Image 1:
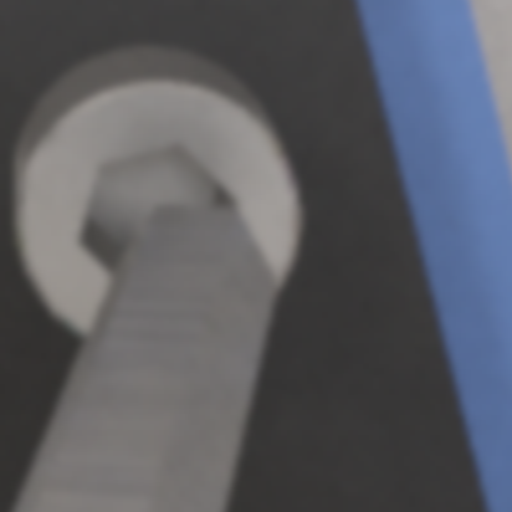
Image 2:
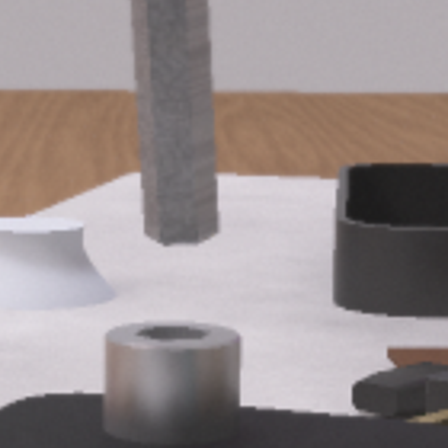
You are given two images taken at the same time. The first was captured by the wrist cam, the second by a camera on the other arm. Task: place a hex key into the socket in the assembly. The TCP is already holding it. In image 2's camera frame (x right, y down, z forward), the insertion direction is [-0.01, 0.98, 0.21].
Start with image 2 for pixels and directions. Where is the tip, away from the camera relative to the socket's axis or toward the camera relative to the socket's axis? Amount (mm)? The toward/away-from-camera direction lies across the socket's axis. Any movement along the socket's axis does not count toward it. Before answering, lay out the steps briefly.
Image 2: tip at [181, 237], socket at [172, 333]
Image 1: tip at [196, 272], socket at [157, 221]
Let g be the gap along the axis, d the offset away from image 2's camera, and s the offset to the right in image 2
s ≈ 1.0 mm
In image 2 it looks 12.3 mm out along the axis: 0.98 g + 0.19 d = 12.3
In image 1 it looks 1.6 mm across the axis (right is positive): 0.93 d + 0.36 s = 1.6
Solving: g = 12.3 mm, d = 1.3 mm
Answer: away, 1.3 mm
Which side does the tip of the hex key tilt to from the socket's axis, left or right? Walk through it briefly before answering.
Tip at [181, 237]
20 mm back along its center line: [173, 83]
If it were straight, that would be at [183, 80]
The difference has a component of 10.0 px left
At about 7.94 px/mm, that's 10.0 / 7.94 = 1.3 mm
Its back end leans asin(1.3 / 20) = 4° that way, so its tip points right
Answer: right
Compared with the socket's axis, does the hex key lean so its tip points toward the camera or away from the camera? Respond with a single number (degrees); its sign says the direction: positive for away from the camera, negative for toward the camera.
8
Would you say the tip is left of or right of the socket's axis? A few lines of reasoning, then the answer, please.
Tip at [181, 237], socket at [172, 333]
Gap along the axis ≈ 12.3 mm
Pushed straight in, it lands at [180, 331]
Its miss has a component of 7.9 px right
Scale that way ≈ 7.72 px/mm
Offset = 7.9 / 7.72 = 1.0 mm
Answer: right
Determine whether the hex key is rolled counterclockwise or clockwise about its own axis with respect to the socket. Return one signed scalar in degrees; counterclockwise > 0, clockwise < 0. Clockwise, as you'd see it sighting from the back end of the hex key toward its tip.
-16
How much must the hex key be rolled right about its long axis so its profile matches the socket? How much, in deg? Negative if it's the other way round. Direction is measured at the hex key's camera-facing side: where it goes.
16
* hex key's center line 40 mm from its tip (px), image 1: [123, 499]
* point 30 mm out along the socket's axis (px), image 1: [187, 351]
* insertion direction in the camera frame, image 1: [0.05, -0.17, 0.98]
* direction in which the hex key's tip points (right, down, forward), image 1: [0.20, -0.19, 0.96]
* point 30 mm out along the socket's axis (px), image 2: [175, 99]
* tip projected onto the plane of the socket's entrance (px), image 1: [183, 223]
